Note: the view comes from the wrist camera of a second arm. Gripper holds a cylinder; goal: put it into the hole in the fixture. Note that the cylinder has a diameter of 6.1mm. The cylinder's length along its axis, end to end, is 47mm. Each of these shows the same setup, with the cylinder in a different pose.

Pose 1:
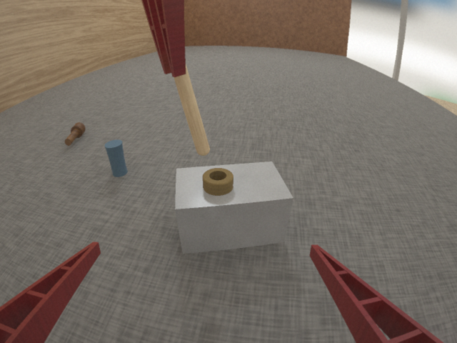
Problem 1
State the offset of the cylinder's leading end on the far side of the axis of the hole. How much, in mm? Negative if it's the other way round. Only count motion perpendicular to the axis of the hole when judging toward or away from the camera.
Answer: +1.3

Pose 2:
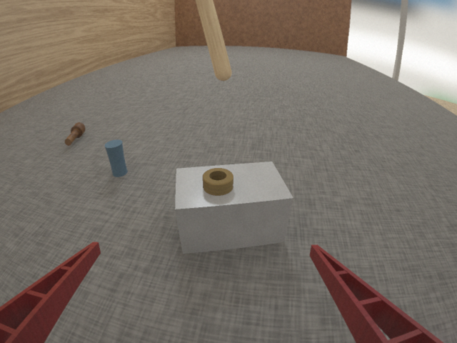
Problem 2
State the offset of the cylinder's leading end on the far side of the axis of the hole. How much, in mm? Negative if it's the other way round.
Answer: -8.9

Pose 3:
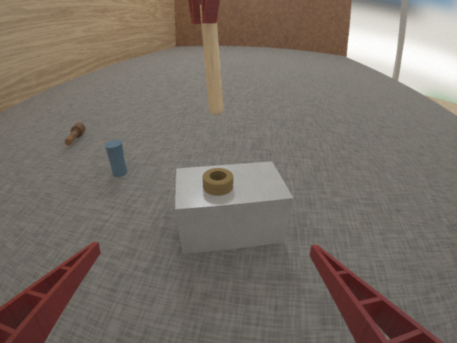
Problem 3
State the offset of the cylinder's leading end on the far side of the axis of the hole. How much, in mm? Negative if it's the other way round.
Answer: +1.9

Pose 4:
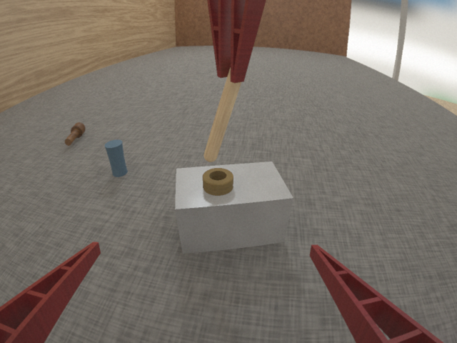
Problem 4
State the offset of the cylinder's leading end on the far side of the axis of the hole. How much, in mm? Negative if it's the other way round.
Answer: +0.6

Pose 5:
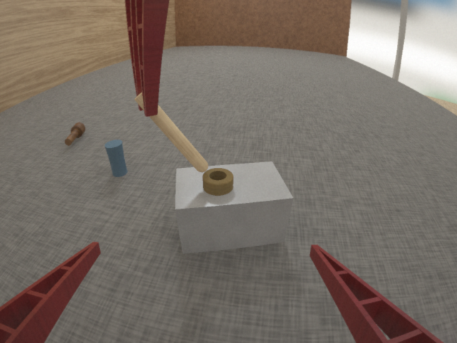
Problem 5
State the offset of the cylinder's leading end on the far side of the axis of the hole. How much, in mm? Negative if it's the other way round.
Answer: +3.0

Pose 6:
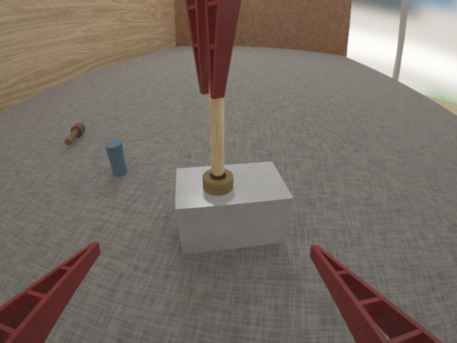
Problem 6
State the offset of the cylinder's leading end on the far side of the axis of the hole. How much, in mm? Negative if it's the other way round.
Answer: 0.0

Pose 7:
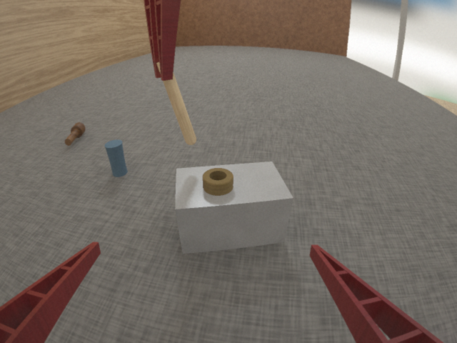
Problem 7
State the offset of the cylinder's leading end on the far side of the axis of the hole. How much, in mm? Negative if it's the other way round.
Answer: +23.0

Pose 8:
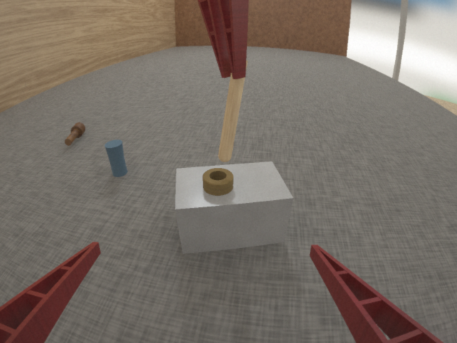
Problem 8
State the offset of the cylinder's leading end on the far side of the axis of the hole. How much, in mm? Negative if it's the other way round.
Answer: +1.8
